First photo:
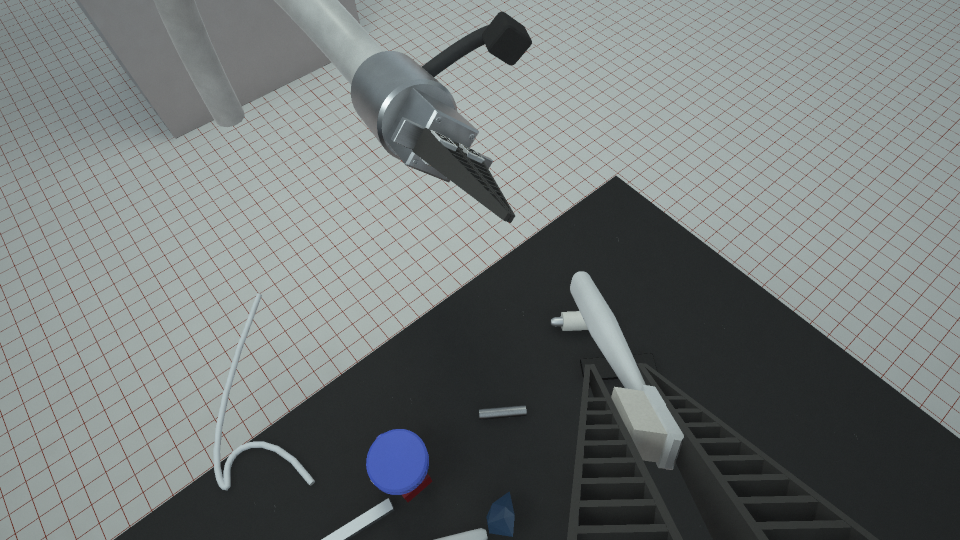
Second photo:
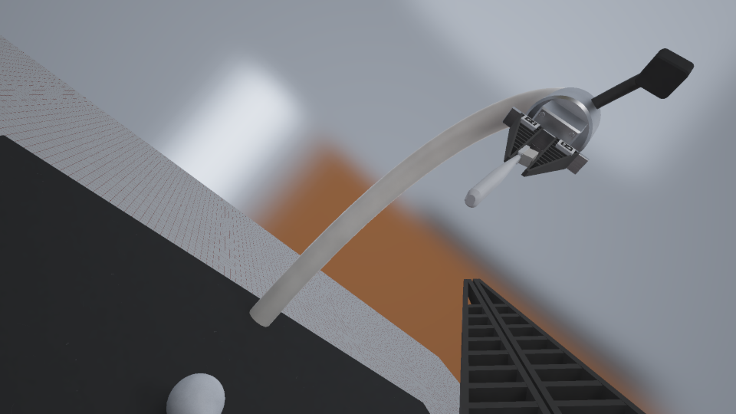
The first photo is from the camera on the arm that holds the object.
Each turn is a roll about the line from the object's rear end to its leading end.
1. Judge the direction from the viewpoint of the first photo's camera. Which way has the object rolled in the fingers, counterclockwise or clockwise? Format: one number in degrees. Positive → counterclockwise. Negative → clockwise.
-11

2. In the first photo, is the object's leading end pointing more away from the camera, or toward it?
Away

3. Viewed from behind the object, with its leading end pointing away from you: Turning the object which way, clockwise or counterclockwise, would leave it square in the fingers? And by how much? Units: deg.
Counterclockwise, 11°

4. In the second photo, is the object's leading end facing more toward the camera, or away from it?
Toward
